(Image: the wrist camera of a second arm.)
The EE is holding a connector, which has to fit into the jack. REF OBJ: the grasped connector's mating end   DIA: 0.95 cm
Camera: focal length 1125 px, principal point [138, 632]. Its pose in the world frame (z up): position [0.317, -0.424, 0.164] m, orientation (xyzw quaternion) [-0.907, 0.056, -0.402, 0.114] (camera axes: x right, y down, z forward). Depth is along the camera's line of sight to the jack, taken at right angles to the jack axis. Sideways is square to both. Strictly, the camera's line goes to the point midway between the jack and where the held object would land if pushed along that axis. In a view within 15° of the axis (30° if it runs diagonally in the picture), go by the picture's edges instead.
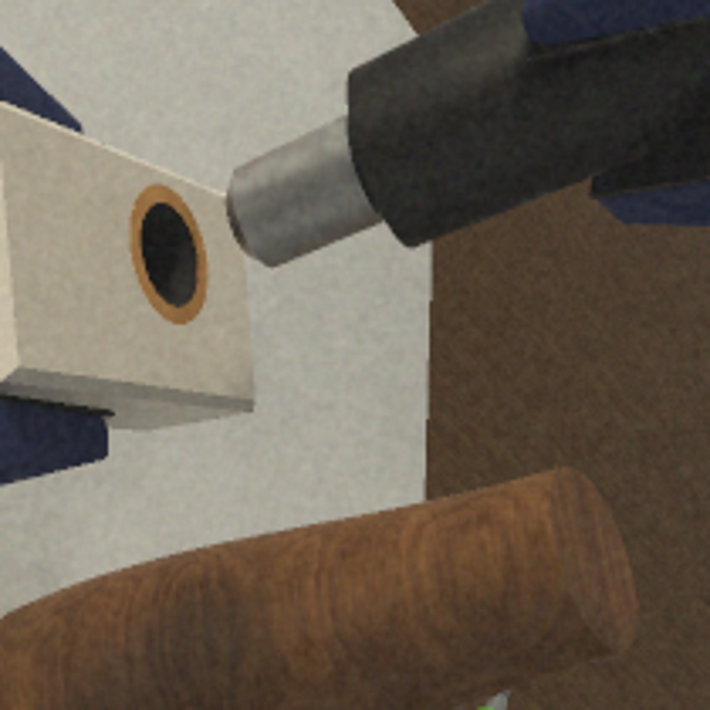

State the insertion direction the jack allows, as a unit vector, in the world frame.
[-0.10, 0.22, -0.97]
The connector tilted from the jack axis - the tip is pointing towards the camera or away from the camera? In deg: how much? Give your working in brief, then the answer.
If it were straight, the connector would be seen about 62° from end-on
It's seen about 69° from end-on
Its back end leans 69 - 62 = 7° away from the camera, so its tip points towards the camera
Answer: Towards, 7°
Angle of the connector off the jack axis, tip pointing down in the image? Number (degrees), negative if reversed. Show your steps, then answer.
Tip at [243, 223]
30 mm back along its center line: [578, 73]
If it were straight, that would be at [580, 126]
The difference has a component of 53.3 px up in the image
At about 13.84 px/mm, that's 53.3 / 13.84 = 3.9 mm
Its back end leans asin(3.9 / 30) = 7° that way, so its tip points down in the image
Answer: 7
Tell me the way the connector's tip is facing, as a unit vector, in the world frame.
[-0.15, 0.06, -0.99]
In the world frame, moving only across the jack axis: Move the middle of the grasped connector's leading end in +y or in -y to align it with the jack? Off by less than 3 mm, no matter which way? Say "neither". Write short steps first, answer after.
Move down in the image ≈ 0.9 mm, along [0.39, -0.89, -0.24]
Move away from the camera ≈ 1.3 mm, along [0.91, 0.40, 0.00]
y: 0.9 × -0.89 + 1.3 × 0.4 = -0.3 mm
Answer: neither
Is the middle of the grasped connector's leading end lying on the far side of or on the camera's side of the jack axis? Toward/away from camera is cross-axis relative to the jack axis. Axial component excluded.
Camera's side
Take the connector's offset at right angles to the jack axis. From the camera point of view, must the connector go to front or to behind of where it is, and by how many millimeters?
To behind, 1.3 mm
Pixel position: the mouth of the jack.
[170, 255]
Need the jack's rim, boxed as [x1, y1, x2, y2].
[140, 202, 198, 307]
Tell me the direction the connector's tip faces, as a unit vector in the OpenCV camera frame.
[-0.82, 0.20, 0.54]
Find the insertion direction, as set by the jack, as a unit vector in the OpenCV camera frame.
[-0.80, 0.03, 0.60]
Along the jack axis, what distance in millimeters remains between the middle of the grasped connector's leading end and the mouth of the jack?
9.4 mm
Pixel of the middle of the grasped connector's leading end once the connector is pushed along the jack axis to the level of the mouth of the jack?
[161, 247]
